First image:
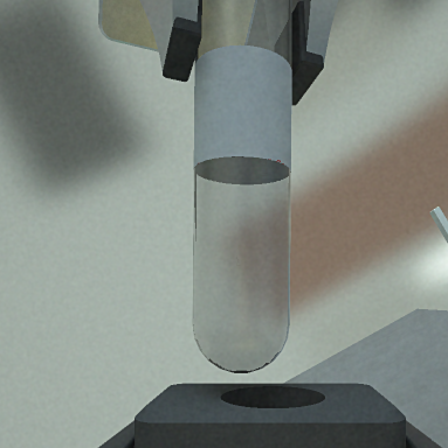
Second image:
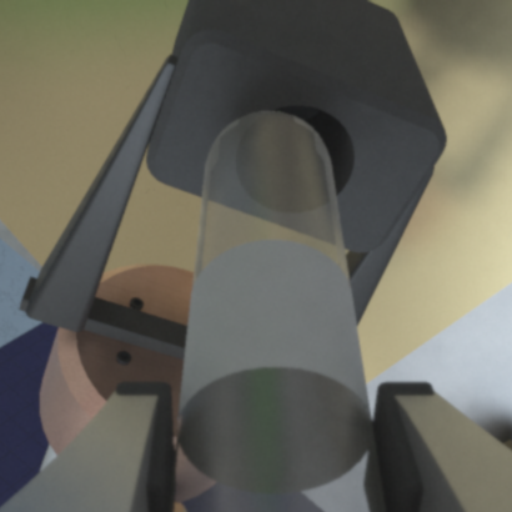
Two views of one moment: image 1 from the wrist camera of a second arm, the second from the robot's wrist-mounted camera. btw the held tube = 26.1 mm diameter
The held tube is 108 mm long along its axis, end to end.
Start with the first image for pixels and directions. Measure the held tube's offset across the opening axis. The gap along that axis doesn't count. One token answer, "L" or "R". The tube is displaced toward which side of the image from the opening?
L

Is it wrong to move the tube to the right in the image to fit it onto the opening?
No

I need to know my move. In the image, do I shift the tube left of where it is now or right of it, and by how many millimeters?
Right of it, 8.4 mm

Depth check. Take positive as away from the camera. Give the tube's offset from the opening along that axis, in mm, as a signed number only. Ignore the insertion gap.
+3.9
